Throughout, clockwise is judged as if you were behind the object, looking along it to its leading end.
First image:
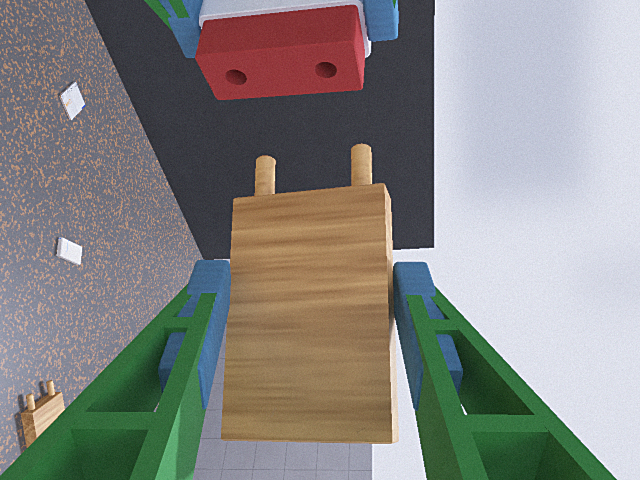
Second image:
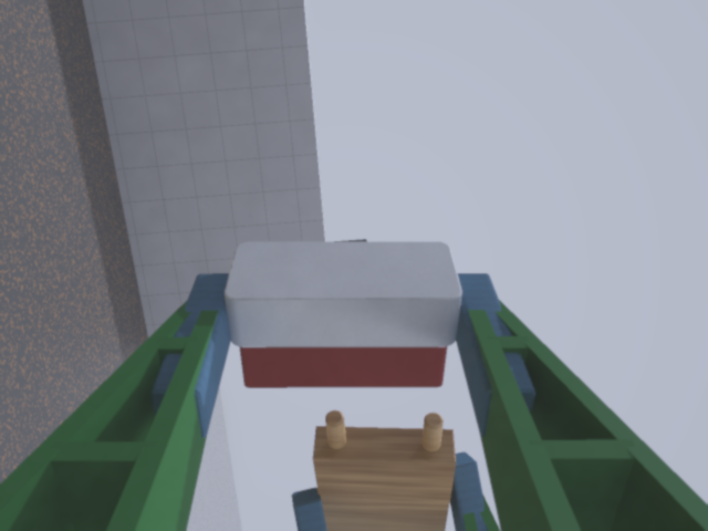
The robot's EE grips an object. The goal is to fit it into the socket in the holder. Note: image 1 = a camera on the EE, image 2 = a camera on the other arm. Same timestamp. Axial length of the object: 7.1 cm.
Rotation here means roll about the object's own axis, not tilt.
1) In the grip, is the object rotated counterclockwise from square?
yes
